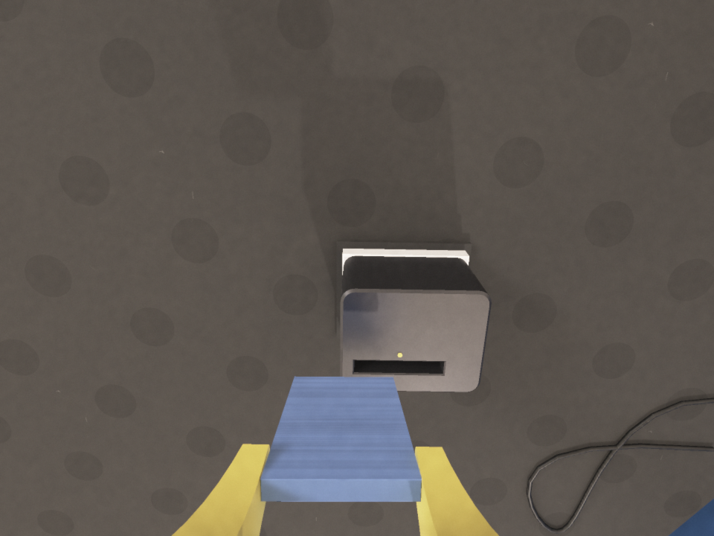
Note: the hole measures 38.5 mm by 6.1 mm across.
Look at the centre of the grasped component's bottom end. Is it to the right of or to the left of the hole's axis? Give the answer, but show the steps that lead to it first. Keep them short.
Tip at (343, 383), hole at (399, 367)
Gap along the axis ≈ 17.0 mm
Pushed straight in, it lands at (345, 359)
Its miss has a component of 53.4 px to the left
Scale that way ≈ 2.34 px/mm
Offset = 53.4 / 2.34 = 22.8 mm
So: Left
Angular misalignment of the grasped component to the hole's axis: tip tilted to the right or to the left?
Left
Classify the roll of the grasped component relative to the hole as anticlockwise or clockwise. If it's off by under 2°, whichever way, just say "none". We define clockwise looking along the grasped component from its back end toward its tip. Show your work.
Across its tip, its midline runs from (294, 383) to (393, 384)
Matched to the hole, that would run from (294, 383) to (393, 384)
So it's rolled about 0°
So: none
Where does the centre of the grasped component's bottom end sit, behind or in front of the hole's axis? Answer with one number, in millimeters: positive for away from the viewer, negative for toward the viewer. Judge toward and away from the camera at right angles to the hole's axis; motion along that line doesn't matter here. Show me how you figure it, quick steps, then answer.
Tip at (343, 383), hole at (399, 367)
Gap along the axis ≈ 17.0 mm
Pushed straight in, it lands at (345, 359)
Its miss has a component of 11.3 px toward the viewer
Scale that way ≈ 2.0 px/mm
Offset = 11.3 / 2.0 = 5.6 mm
So: -5.6
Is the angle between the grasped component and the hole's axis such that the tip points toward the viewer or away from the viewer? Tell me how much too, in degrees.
Away, 14°
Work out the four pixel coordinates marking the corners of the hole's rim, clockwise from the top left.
(354, 360), (444, 362), (443, 374), (354, 373)
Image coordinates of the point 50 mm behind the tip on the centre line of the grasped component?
(342, 455)
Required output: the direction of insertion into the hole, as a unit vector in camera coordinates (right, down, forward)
[0.00, -0.35, 0.94]
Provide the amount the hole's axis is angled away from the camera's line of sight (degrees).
34°
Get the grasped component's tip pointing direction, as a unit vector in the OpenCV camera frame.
[-0.02, -0.12, 0.99]
